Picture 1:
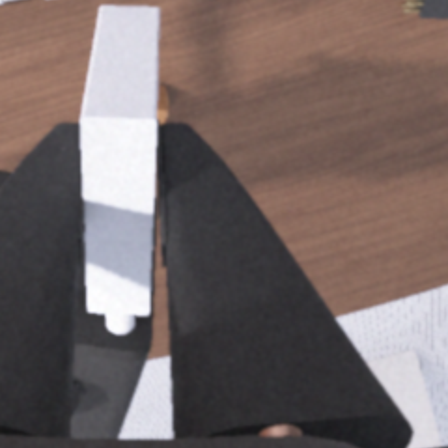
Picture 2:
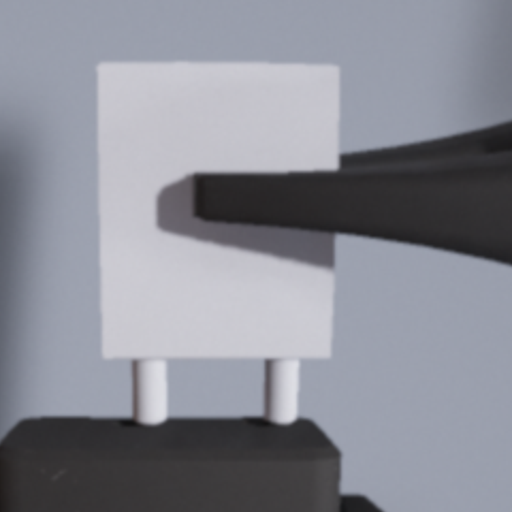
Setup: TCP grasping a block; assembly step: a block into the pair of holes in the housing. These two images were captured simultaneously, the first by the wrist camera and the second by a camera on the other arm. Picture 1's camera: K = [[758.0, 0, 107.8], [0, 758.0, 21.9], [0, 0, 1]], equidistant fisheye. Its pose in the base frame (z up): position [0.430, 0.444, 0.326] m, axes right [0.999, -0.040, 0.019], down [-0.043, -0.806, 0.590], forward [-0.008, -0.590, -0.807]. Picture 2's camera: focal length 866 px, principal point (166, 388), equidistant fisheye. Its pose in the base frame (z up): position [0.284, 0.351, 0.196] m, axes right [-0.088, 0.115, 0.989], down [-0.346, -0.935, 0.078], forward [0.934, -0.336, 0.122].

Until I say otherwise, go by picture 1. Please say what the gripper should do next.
Swing the block's tail end 9 deg right, pivoting on its leading end. Shift the block 3.4 mm away from the camera. Then push it straight in.

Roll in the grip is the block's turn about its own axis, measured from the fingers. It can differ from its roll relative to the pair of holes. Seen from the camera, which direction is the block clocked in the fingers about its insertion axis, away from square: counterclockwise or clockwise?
clockwise
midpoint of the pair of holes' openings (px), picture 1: (125, 275)
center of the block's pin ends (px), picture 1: (123, 284)
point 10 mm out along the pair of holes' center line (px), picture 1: (132, 248)
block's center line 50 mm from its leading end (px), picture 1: (124, 115)
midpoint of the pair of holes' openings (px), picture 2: (195, 422)
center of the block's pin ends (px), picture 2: (214, 419)
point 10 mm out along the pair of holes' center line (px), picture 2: (196, 368)
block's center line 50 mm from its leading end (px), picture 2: (217, 142)
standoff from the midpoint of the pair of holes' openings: 0.6 mm
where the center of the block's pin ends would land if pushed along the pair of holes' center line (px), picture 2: (214, 422)
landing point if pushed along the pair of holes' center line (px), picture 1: (123, 286)
